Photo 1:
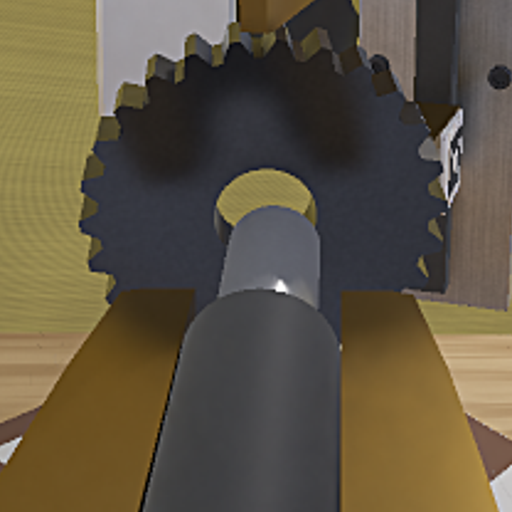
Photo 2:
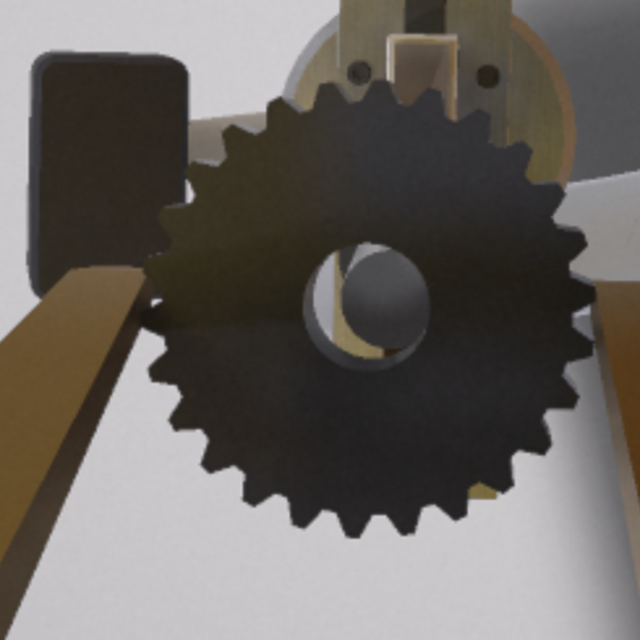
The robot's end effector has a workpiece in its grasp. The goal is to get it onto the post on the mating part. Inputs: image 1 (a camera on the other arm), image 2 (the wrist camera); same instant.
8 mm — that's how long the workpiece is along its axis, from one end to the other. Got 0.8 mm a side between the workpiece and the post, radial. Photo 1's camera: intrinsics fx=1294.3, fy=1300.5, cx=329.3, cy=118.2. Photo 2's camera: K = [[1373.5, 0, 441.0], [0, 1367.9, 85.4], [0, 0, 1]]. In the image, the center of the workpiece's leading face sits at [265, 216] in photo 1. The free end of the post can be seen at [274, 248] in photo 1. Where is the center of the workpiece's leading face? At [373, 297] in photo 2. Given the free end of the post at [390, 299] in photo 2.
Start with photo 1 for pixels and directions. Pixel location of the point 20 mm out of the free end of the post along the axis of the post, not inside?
[282, 183]
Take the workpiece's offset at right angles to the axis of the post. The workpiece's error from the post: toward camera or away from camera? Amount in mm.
Toward camera, 1.4 mm.
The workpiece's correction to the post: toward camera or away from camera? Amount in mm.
Away from camera, 1.4 mm.
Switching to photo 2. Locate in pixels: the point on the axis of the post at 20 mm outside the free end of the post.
[381, 347]
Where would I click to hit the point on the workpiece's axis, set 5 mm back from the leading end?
[369, 303]
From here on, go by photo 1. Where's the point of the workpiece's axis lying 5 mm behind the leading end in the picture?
[263, 199]
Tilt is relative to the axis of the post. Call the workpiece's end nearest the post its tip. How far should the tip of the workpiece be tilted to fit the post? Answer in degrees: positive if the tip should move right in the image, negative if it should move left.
-5.8°
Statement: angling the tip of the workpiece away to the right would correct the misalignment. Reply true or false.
false
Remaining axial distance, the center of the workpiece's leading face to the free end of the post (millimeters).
5.5 mm
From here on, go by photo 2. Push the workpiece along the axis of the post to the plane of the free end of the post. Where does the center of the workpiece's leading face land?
[376, 286]
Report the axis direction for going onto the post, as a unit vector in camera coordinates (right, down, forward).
[0.01, -0.06, 1.00]
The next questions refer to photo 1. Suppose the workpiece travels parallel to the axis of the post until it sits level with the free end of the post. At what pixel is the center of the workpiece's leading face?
[262, 235]
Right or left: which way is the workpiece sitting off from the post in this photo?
left
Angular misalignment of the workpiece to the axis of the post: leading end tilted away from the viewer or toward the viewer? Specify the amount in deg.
away, 1.0 deg
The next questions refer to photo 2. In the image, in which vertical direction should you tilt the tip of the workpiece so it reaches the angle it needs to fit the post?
Up
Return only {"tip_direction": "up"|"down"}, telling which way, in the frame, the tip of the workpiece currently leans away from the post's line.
{"tip_direction": "down"}
